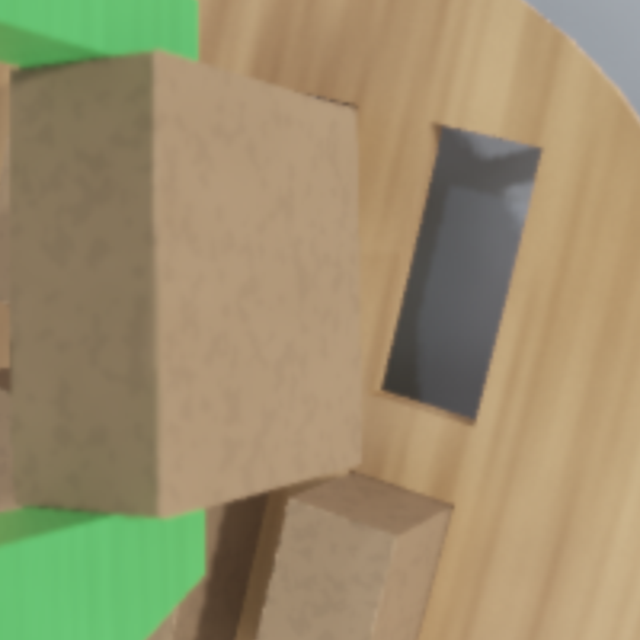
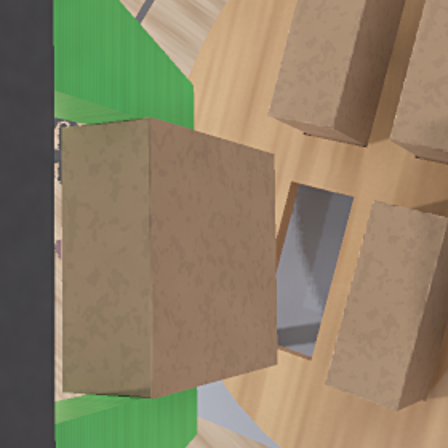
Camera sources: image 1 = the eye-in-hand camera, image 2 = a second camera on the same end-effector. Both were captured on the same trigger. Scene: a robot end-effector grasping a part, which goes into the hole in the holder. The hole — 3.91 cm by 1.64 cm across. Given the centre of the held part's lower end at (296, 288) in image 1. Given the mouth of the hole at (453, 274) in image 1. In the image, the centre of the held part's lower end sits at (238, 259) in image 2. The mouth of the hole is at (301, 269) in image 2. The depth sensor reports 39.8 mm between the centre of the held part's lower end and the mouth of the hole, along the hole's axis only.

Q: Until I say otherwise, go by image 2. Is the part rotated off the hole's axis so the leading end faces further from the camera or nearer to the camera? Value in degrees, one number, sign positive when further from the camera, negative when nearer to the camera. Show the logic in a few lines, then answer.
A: Leading end at (238, 259)
30 mm back along its center line: (148, 258)
If it were straight, that would be at (146, 251)
The difference has a component of 2.5 px nearer to the camera
At about 5.44 px/mm, that's 2.5 / 5.44 = 0.5 mm
Its tail end leans asin(0.5 / 30) = 1° that way, so its leading end points further from the camera
=> +1
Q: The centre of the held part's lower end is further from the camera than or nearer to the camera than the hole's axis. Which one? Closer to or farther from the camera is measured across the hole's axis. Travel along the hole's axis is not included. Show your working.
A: Image 2: leading end at (238, 259), hole at (301, 269)
Image 1: leading end at (296, 288), hole at (453, 274)
Let g be the gap along the axis, d the offset away from image 2's camera, and s the offset downward in image 2
s ≈ -1.0 mm
In image 2 it looks 11.7 mm out along the axis: 0.4 g + 0.92 d + 0.01 s = 11.7
In image 1 it looks 17.4 mm out along the axis: 0.32 g - 0.94 d - 0.12 s = 17.4
Solving: g = 40.1 mm, d = -4.7 mm
=> Nearer
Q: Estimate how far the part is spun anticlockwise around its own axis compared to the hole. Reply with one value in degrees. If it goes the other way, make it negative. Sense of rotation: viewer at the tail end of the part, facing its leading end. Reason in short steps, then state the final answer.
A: Across its leading end, its midline runs from (237, 157) to (240, 362)
Matched to the hole, that would run from (262, 159) to (215, 357)
So it's rolled about 16° anticlockwise
=> +16
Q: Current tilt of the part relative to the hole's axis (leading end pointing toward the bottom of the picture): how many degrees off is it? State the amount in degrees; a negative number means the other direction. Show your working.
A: Leading end at (238, 259)
30 mm back along its center line: (148, 258)
If it were straight, that would be at (146, 251)
The difference has a component of 7.1 px toward the bottom of the picture
At about 6.57 px/mm, that's 7.1 / 6.57 = 1.1 mm
Its tail end leans asin(1.1 / 30) = 2° that way, so its leading end points toward the top of the picture
=> -2
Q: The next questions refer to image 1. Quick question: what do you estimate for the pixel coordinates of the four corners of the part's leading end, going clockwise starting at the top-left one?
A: (233, 121), (358, 111), (363, 463), (237, 457)
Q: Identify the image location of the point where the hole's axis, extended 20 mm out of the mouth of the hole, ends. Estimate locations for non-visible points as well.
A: (401, 277)
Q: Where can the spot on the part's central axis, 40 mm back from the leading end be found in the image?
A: (85, 285)
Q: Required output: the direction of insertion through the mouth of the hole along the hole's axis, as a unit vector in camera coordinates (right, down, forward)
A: [0.43, -0.01, 0.90]
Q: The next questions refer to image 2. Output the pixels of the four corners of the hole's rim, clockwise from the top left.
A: (291, 181), (354, 196), (311, 360), (250, 339)
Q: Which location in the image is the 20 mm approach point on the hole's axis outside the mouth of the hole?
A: (263, 266)
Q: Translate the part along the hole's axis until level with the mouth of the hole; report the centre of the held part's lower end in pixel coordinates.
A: (319, 266)
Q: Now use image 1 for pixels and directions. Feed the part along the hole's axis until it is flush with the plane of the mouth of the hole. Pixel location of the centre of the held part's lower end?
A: (421, 279)
